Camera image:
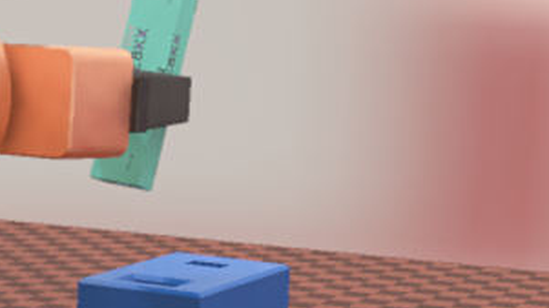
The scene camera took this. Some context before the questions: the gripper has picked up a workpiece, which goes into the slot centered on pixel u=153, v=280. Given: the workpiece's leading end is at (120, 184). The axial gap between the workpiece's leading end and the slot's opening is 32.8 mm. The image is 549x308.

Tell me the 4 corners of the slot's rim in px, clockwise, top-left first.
(118, 279), (135, 274), (188, 281), (173, 285)
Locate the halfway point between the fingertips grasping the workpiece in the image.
(153, 97)
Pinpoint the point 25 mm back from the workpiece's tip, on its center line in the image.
(136, 116)
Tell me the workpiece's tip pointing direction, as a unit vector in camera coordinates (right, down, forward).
[-0.24, 0.97, 0.03]
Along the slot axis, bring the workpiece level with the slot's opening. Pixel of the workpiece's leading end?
(117, 274)
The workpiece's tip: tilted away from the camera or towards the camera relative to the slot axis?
towards
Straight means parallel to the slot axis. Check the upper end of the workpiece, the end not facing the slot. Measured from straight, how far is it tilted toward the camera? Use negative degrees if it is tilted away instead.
-11°
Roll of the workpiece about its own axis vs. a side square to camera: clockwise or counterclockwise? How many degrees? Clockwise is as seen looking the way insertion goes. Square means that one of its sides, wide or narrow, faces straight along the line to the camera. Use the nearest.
32° clockwise
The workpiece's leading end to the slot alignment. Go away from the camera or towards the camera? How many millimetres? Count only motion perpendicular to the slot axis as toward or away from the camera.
Can't tell exactly from this view: somewhere between 22 mm towards and 6 mm towards. A closer look or another angle would help.
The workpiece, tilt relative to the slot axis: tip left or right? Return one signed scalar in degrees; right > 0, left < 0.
-12
